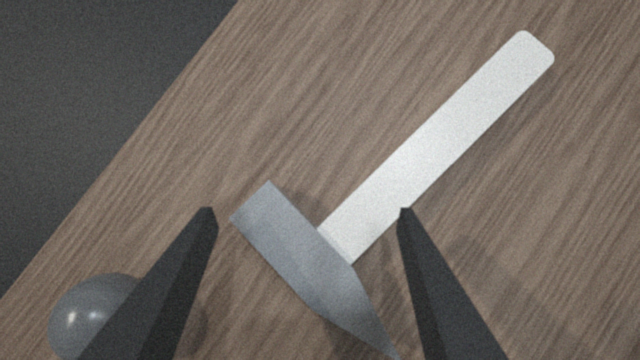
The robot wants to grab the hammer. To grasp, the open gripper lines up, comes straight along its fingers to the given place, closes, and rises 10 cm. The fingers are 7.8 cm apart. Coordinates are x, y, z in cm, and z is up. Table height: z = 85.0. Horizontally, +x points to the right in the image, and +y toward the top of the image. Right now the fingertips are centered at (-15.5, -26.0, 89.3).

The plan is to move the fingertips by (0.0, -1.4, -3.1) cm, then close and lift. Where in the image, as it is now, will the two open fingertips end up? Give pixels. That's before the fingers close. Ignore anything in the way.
(238, 241) and (385, 242)

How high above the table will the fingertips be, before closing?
1.2 cm

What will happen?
It's held firmly, and lifts cleanly.

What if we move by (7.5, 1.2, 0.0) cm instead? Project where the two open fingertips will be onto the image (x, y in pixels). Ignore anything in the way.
(389, 188) and (576, 188)

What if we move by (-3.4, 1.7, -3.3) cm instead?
(179, 184) and (320, 184)

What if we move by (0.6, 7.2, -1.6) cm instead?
(245, 76) and (398, 74)

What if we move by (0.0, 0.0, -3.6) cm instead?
(241, 215) and (382, 216)

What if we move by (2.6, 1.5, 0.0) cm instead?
(276, 183) and (459, 183)

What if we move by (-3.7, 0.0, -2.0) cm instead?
(158, 216) and (314, 216)

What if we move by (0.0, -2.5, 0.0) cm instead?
(213, 276) and (399, 277)

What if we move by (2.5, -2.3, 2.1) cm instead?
(260, 284) and (488, 287)
